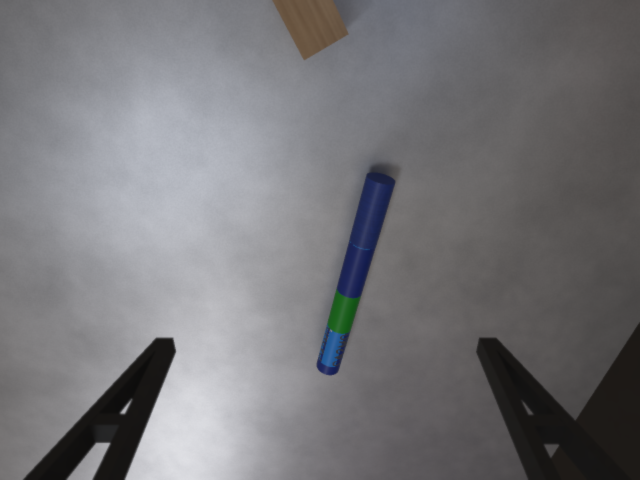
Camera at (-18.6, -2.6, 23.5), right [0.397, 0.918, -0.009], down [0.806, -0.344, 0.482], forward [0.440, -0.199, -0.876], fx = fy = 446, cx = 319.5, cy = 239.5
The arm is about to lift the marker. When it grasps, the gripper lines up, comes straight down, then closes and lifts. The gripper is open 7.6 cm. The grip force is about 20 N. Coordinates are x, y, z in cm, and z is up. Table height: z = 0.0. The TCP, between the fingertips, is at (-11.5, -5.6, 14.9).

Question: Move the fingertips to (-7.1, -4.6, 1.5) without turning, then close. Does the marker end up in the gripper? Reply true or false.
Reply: false

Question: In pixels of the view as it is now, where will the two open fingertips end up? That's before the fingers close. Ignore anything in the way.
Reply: (305, 228) and (442, 227)

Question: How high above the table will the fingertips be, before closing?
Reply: 1.5 cm

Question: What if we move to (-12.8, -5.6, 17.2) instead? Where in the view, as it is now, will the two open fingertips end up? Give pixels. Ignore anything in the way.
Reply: (106, 377) and (496, 377)

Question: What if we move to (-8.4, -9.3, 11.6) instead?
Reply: (161, 372) and (370, 372)

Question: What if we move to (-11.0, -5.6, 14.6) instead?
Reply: (188, 349) and (478, 350)

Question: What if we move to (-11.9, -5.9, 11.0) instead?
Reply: (197, 257) and (430, 257)

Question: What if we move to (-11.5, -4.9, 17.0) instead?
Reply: (174, 403) and (541, 403)

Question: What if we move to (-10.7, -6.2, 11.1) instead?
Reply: (206, 289) and (431, 288)

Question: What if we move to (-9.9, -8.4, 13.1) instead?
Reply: (145, 365) and (386, 366)
